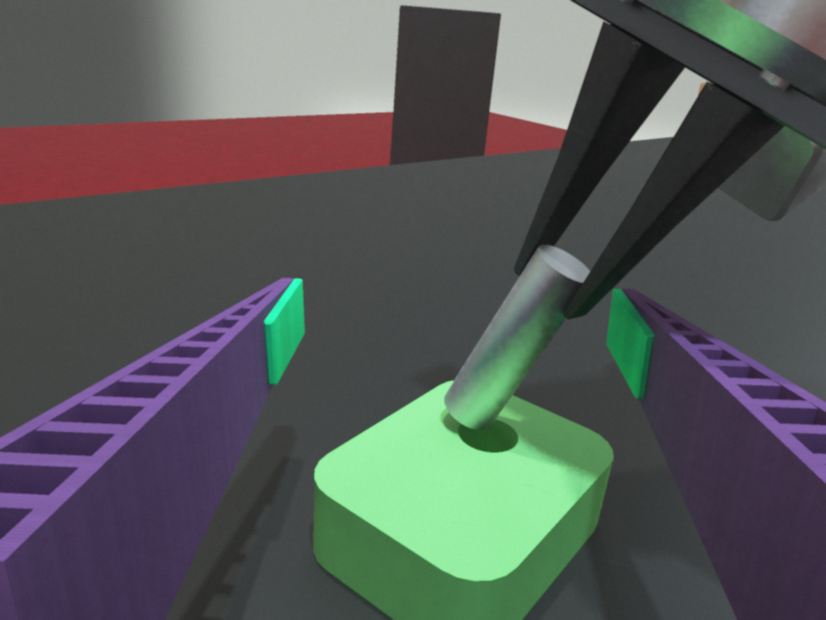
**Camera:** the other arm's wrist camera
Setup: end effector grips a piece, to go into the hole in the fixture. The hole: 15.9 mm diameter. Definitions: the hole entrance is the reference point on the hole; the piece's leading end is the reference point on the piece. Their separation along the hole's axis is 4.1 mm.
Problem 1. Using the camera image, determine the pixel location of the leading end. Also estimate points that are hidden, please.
(468, 409)
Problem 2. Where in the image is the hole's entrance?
(488, 434)
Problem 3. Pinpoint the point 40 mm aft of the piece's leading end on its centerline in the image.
(546, 291)
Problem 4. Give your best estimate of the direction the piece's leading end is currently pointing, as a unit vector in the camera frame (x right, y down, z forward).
[-0.42, 0.76, 0.49]
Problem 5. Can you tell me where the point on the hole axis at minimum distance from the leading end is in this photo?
(490, 421)
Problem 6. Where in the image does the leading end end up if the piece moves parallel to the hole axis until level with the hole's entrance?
(466, 422)
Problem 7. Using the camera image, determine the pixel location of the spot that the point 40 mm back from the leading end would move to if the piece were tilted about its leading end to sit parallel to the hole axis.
(486, 268)
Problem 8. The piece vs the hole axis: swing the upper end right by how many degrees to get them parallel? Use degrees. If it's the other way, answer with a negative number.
-22
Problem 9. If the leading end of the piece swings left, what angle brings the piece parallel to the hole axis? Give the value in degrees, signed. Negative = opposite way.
-22
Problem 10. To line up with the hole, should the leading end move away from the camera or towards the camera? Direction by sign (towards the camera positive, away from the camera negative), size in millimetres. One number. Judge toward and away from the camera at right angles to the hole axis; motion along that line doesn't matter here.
4.1
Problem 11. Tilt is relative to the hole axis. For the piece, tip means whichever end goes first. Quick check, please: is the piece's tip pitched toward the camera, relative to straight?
No
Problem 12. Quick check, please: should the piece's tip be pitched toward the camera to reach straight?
Yes
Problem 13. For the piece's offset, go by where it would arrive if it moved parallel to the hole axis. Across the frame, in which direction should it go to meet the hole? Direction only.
right
